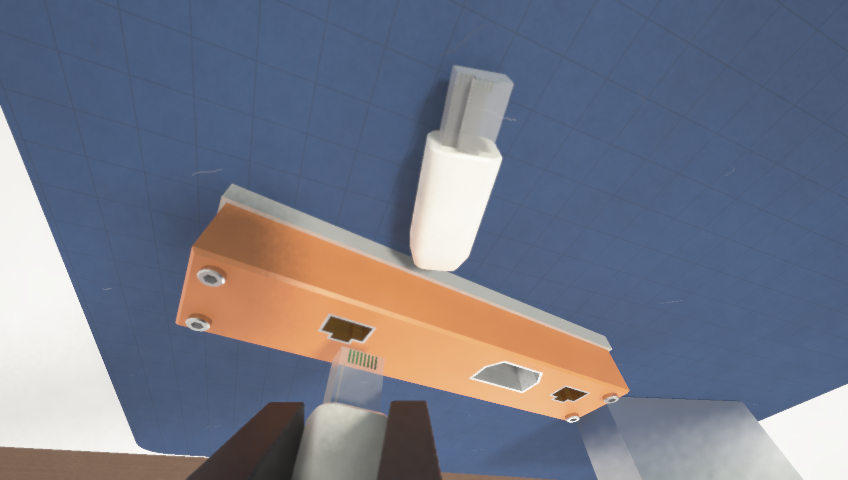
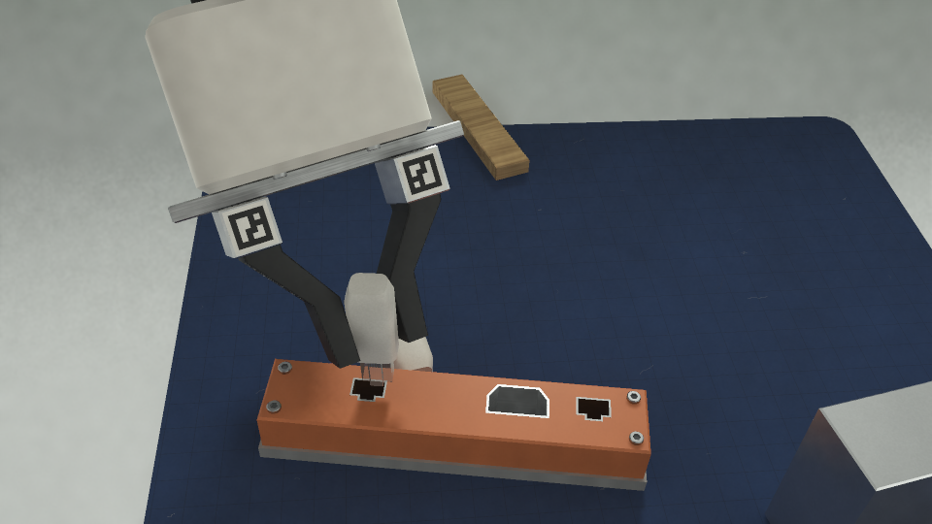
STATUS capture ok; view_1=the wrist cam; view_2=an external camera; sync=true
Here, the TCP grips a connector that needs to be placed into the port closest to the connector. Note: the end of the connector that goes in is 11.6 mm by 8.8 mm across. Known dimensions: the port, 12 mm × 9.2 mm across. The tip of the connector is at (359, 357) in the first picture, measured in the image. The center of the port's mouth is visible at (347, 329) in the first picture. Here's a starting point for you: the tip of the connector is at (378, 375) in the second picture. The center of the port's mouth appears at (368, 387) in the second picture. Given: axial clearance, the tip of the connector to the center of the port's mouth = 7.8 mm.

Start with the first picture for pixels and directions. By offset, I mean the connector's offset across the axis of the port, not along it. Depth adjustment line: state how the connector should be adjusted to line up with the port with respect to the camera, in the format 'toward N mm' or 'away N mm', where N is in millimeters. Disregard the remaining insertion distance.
toward 0.7 mm
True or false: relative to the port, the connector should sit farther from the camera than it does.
False
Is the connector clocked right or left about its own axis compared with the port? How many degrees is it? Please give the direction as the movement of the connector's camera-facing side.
Left, 1°
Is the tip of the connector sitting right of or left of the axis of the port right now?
Right
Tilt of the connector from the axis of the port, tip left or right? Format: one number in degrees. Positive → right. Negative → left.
2
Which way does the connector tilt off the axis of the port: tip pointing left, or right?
Right
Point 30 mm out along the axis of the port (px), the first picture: (326, 455)
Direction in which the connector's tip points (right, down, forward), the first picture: [-0.02, -0.62, 0.78]
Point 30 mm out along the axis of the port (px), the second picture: (365, 338)
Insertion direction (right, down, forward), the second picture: [-0.03, 0.71, 0.70]
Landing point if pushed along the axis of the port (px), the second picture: (379, 387)
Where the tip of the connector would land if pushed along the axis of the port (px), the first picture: (362, 332)
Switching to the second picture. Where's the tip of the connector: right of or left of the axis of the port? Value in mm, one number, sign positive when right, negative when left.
4.1
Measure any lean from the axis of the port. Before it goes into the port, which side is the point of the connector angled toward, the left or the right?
It's angled toward the right.
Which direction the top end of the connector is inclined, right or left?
It is inclined to the left.
